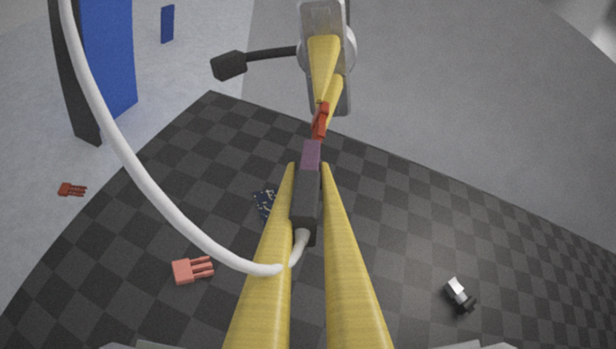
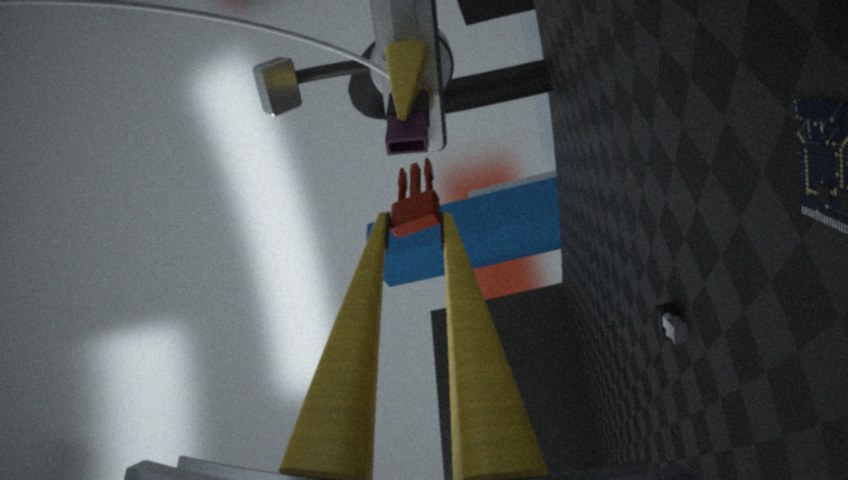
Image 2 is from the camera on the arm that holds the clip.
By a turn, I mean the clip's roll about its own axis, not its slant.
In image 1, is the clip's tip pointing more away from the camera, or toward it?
Toward
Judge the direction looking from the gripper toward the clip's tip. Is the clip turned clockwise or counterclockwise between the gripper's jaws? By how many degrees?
27° counterclockwise
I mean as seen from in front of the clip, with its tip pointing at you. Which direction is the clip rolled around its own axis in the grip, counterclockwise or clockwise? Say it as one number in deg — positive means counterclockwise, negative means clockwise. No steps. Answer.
-27
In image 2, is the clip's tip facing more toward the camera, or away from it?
Away
